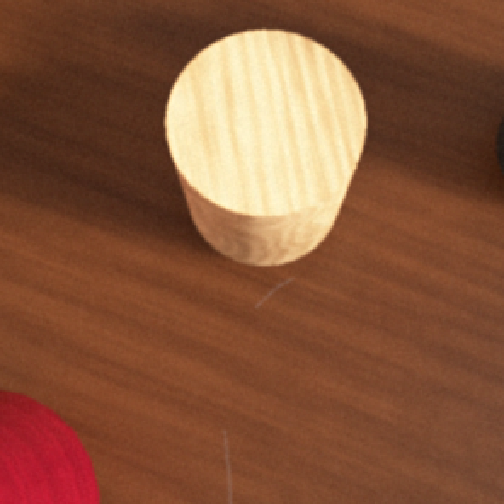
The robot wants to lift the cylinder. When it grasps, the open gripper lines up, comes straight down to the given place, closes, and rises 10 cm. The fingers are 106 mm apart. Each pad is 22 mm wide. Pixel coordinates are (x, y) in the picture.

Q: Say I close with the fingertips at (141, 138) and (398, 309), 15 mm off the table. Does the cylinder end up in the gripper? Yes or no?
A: Yes
